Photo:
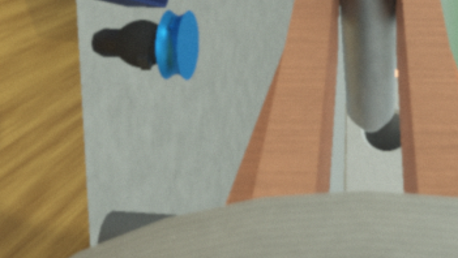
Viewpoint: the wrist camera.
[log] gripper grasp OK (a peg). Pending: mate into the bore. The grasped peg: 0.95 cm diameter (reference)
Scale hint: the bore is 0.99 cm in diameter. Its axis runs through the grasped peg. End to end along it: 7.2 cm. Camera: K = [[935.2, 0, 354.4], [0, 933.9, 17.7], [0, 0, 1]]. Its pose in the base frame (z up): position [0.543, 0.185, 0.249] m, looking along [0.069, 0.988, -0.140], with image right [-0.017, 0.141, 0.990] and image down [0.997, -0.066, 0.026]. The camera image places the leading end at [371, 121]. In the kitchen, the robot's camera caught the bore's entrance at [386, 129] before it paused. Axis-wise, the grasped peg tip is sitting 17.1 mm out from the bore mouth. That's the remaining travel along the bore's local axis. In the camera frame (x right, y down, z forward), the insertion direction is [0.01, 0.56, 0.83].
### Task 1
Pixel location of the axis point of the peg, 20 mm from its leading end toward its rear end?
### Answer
[369, 68]
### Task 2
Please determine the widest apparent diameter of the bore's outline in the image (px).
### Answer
45
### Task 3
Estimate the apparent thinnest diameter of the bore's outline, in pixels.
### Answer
40
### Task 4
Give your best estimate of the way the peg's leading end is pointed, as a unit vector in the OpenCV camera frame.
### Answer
[0.03, 0.57, 0.82]
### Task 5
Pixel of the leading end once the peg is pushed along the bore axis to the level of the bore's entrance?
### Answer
[370, 158]
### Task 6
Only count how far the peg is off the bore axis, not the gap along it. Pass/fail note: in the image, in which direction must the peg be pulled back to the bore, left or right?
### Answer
Right
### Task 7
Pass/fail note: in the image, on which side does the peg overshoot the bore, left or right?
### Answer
Left
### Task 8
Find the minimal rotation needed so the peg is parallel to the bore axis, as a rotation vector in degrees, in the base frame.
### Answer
[-1, 1, 0]
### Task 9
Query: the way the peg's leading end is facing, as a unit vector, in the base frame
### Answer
[0.62, 0.78, -0.07]
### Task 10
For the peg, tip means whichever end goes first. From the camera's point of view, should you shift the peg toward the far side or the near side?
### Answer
The far side
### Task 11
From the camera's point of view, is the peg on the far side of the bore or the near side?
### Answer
The near side
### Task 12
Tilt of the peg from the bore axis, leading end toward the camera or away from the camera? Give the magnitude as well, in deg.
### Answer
0.4 degrees toward
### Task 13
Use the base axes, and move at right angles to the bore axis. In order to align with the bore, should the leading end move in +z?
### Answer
Yes
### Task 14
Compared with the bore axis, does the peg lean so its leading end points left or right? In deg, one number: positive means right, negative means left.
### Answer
1.1
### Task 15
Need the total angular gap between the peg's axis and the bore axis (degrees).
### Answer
1.1
